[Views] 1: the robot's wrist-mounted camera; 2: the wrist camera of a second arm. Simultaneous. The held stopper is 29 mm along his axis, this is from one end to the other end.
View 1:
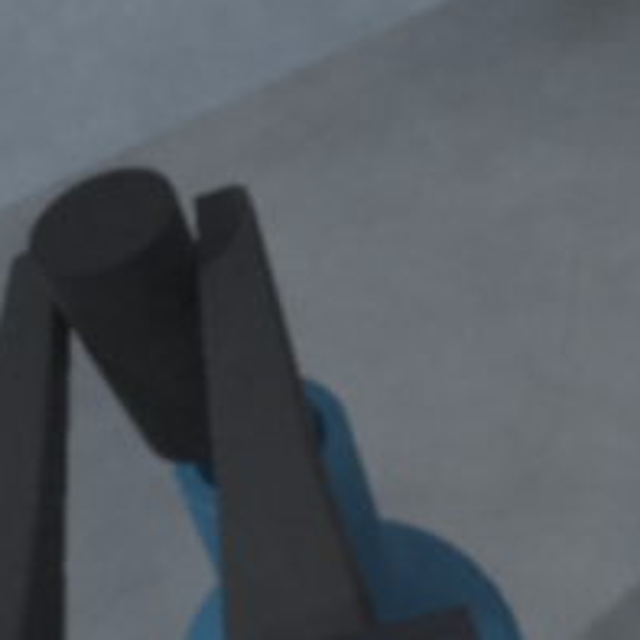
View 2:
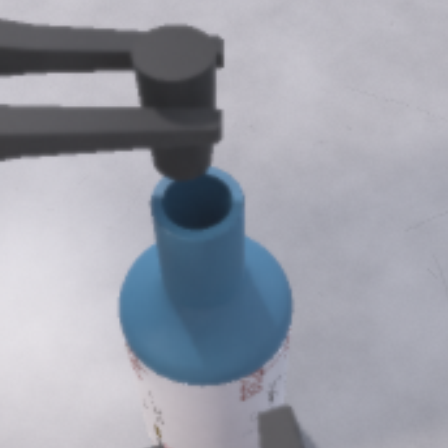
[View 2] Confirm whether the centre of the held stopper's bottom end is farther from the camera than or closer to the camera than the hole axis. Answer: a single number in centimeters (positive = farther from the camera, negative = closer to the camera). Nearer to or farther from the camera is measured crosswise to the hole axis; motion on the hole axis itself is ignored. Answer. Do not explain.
0.51

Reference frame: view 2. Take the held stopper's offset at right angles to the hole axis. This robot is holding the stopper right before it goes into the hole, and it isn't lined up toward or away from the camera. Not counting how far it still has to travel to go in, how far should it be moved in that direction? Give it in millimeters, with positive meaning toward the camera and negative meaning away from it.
+5.1 mm

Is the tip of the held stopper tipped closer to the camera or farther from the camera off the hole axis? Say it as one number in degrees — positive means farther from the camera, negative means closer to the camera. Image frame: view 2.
-3.5

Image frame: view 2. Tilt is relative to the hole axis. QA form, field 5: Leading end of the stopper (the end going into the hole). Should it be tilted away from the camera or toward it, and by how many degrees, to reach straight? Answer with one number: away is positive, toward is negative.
3.5°
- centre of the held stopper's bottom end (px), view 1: (198, 415)
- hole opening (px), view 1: (258, 440)
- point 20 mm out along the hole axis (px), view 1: (211, 313)
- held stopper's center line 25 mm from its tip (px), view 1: (116, 249)
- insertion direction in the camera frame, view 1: [0.29, 0.84, 0.46]
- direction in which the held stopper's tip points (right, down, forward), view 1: [0.35, 0.82, 0.45]
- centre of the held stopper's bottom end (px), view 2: (182, 158)
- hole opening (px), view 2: (197, 200)
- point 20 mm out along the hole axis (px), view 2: (192, 141)
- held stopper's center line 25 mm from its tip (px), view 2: (175, 68)
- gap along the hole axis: 0.88 cm
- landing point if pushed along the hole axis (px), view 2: (185, 183)
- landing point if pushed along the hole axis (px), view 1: (219, 469)

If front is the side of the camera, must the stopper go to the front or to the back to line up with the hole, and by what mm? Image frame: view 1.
To the back, 1.9 mm.

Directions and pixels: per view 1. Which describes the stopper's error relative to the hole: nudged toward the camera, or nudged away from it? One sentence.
It's nudged toward the camera.

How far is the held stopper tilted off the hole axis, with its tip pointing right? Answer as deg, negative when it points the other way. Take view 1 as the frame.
3.5

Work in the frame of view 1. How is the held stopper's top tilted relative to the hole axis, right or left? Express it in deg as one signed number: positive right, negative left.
-3.5
